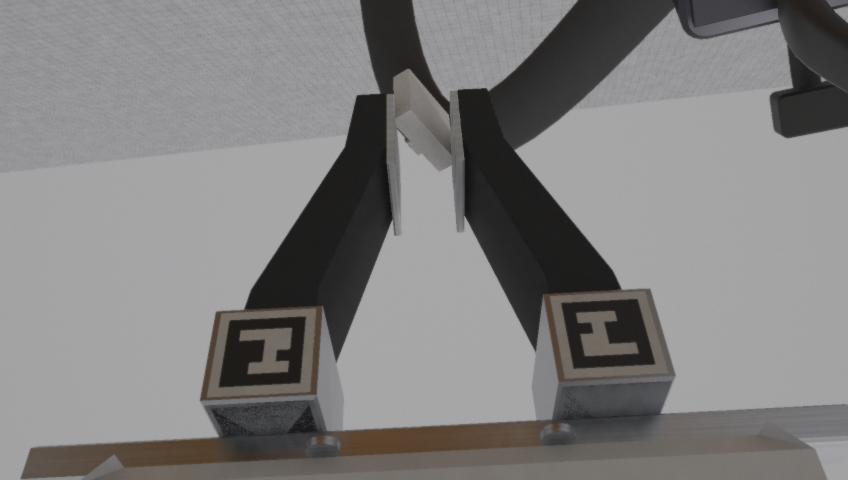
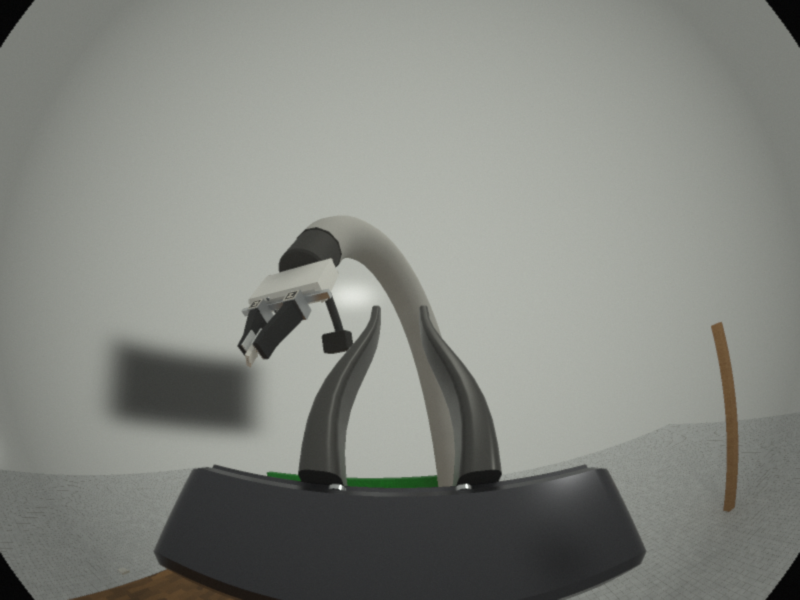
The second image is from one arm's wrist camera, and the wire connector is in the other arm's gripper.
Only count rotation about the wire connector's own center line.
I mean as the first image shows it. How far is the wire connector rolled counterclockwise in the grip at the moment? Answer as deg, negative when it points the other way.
32

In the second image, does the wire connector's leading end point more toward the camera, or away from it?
Toward

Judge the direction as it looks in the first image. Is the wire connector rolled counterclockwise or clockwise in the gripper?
Counterclockwise

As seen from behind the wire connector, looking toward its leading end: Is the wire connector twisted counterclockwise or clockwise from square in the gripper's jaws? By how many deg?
Counterclockwise, 32°

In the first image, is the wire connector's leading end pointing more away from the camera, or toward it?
Away

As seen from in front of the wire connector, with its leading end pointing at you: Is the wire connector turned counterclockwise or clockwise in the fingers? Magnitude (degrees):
Clockwise, 32°
